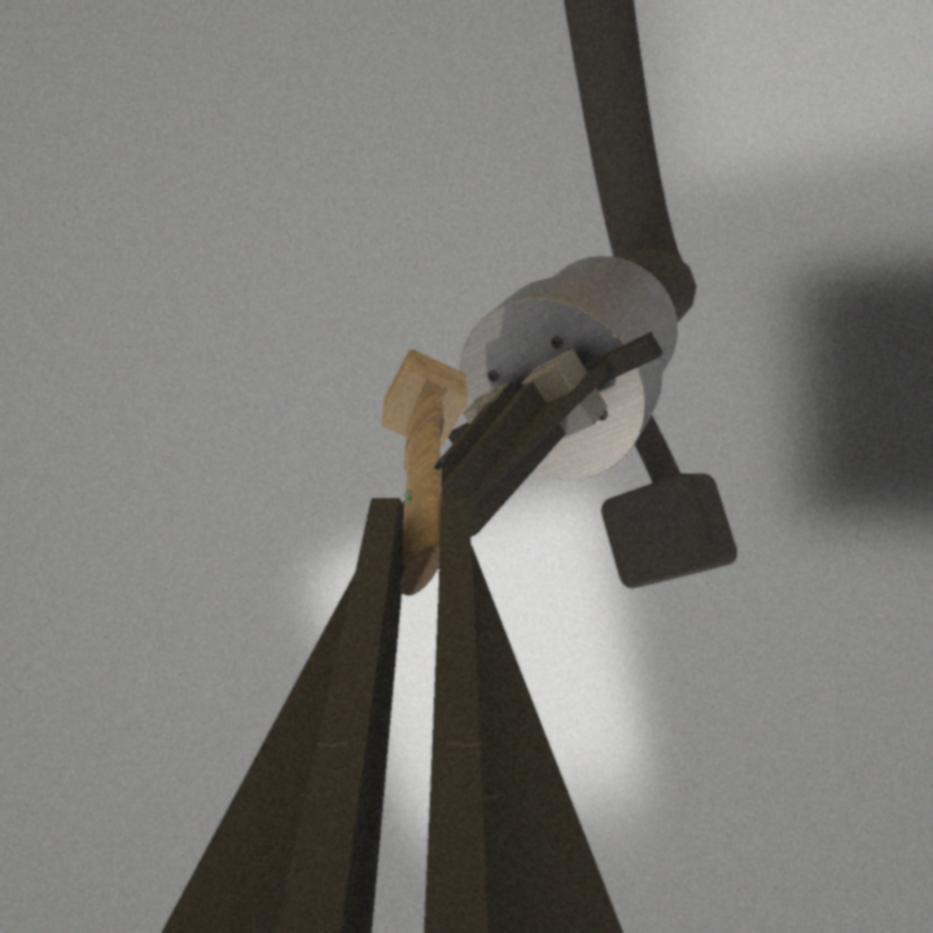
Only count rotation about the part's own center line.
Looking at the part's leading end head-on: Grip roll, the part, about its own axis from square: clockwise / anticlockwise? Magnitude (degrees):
28 degrees anticlockwise
